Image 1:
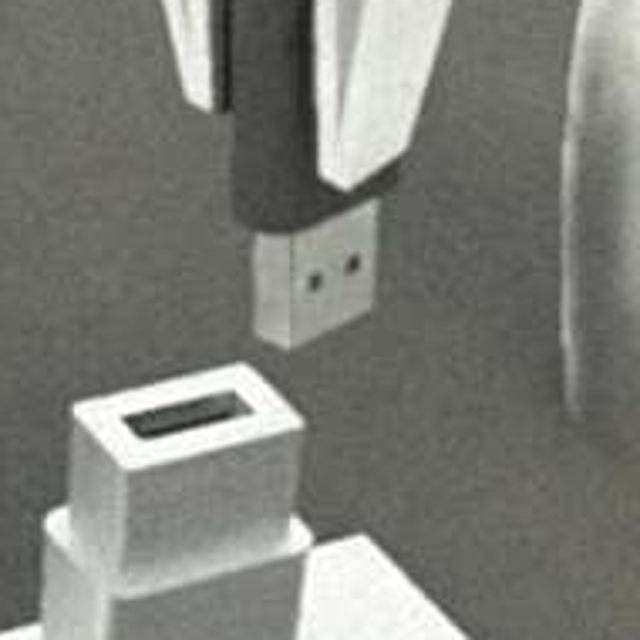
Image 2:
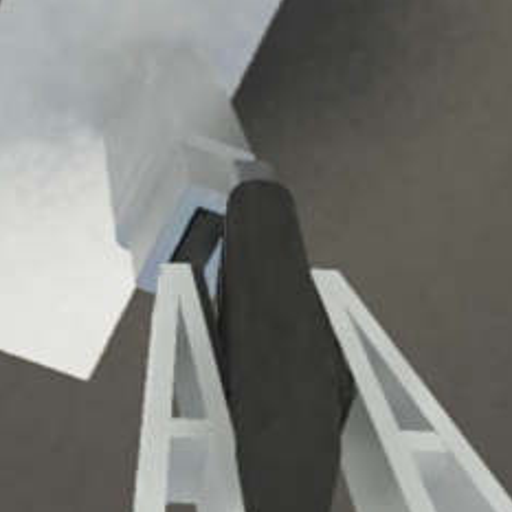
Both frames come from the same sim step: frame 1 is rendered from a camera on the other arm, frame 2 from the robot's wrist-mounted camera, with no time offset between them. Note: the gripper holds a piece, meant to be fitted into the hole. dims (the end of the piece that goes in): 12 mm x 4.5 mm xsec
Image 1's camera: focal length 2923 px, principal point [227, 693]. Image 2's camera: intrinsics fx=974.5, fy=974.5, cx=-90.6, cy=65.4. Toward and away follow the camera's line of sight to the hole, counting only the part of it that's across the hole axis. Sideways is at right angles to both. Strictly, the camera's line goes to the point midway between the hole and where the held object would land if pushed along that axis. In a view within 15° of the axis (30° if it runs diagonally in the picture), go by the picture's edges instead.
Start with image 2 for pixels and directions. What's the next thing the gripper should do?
Tilt the piece's back end 5.8° to the right and 3.6° further from the camera, pivoting on its tip. Twist it 18.0° clockwise, as seen from its back end. Move the piece 8 mm to the left and 10 mm further from the camera. Then guide it straight in.
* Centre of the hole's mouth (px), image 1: [188, 415]
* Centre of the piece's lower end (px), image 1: [314, 322]
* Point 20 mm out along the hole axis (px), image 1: [203, 224]
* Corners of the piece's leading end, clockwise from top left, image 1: [252, 336], [337, 295], [374, 309], [289, 351]
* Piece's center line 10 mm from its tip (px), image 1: [316, 222]
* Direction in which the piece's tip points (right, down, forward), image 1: [0.00, 0.84, 0.55]
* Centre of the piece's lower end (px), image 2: [246, 201]
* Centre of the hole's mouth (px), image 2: [195, 247]
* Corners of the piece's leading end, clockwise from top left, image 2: [233, 157], [270, 161], [258, 243], [222, 239]
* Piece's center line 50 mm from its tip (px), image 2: [286, 477]
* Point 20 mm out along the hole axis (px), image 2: [218, 334]
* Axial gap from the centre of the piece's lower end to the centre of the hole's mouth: 7 mm
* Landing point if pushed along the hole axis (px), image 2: [236, 175]
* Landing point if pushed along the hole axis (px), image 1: [306, 388]
